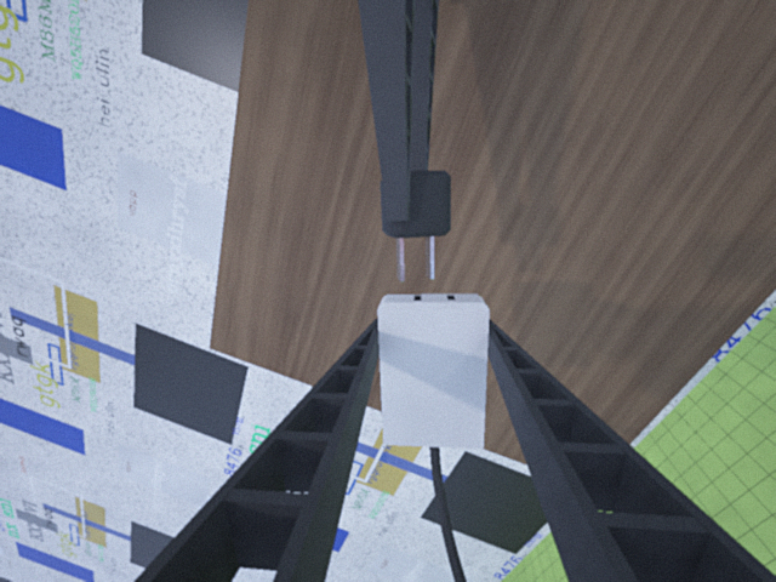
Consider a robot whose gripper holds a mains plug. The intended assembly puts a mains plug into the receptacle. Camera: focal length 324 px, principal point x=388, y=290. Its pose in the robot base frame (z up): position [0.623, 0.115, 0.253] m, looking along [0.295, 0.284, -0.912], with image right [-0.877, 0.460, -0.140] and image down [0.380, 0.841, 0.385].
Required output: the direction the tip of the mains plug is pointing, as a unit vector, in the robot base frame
[0.41, 0.90, 0.15]
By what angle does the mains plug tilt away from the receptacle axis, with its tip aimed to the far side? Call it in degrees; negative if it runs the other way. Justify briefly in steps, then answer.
If it were straight, the mains plug would be seen about 78° from end-on
It's seen about 78° from end-on
Its tail end leans 78 - 78 = 0°
So: 0
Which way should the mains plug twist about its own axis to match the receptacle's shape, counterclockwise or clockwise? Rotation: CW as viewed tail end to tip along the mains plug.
Clockwise
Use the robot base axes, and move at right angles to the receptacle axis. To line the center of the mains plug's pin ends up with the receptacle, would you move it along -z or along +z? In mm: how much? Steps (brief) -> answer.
Move right ≈ 7.3 mm, along [-0.91, 0.42, -0.04]
Move to the far side ≈ -11.8 mm, along [0.10, 0.12, -0.99]
z: 7.3 × -0.04 + -11.8 × -0.99 = 11.4 mm
So: 11.4 mm +z
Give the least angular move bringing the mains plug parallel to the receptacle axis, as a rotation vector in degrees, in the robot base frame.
[0, 0, 0]
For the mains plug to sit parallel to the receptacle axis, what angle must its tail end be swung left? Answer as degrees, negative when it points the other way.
0
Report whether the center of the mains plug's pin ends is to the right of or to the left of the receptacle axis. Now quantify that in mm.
7.3 mm left
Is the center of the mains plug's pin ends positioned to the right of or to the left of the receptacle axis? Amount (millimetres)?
7.3 mm left
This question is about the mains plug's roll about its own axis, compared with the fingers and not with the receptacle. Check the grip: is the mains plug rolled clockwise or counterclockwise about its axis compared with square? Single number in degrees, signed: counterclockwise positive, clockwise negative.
+28
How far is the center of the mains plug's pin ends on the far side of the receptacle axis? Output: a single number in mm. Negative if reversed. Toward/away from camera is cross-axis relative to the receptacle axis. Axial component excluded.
+11.8
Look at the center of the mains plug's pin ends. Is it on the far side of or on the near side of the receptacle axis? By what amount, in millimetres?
11.8 mm to the far side
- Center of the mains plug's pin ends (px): x=415, y=279
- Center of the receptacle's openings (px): x=434, y=297
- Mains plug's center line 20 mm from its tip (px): x=414, y=231
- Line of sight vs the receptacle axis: 75°
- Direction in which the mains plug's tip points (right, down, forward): [0.04, 0.97, 0.24]
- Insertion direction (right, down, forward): [0.03, 0.97, 0.24]
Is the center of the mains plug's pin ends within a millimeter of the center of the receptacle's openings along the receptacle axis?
No
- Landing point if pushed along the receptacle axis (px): x=415, y=290
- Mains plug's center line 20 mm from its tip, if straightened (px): x=415, y=231
